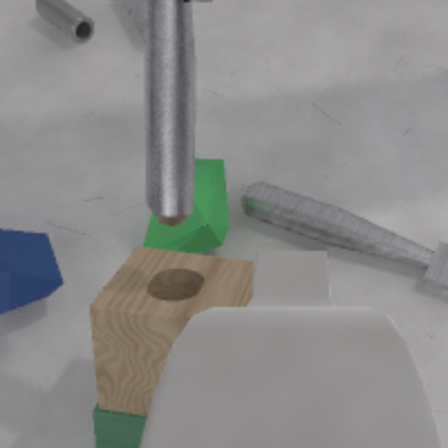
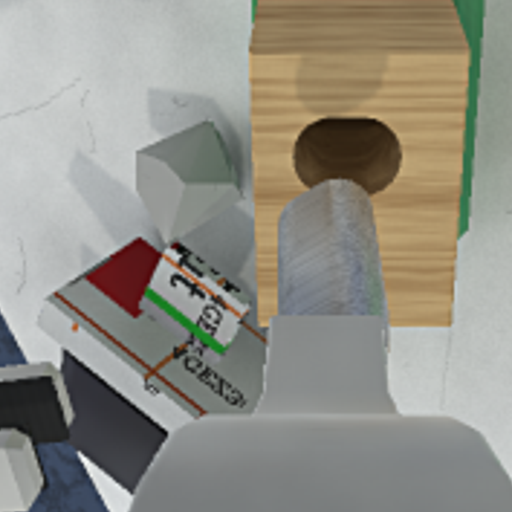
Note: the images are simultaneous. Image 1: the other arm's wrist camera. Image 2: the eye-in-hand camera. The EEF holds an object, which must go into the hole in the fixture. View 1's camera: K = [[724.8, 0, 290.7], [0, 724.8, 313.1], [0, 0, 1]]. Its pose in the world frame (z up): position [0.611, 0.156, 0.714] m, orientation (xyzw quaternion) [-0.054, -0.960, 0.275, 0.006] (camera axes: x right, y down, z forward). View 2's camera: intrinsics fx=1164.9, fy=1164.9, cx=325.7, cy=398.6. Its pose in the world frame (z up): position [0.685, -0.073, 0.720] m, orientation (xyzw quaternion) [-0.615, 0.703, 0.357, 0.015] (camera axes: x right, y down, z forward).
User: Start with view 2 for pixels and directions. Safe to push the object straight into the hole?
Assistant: No. Twist the object 31 degrees clockwise, as seen from its back end. Shift the object 0.0041 m to the right. Then slide it straight in.

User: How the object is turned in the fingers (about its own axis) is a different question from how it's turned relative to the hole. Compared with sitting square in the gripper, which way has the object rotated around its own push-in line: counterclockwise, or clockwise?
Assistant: It has rotated counterclockwise, by 31 degrees.

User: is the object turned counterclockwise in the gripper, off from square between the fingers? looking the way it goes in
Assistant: yes
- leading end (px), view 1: (169, 218)
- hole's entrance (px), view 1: (175, 284)
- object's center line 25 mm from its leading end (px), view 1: (169, 126)
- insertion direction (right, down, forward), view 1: [-0.06, 0.85, 0.52]
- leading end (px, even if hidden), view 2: (324, 208)
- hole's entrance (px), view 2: (347, 157)
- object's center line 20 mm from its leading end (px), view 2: (328, 264)
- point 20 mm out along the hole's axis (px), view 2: (349, 202)
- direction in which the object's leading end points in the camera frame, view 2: [-0.03, -0.56, 0.83]
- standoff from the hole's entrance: 0.0223 m
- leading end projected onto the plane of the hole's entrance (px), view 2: (324, 158)
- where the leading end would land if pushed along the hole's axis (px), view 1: (171, 290)
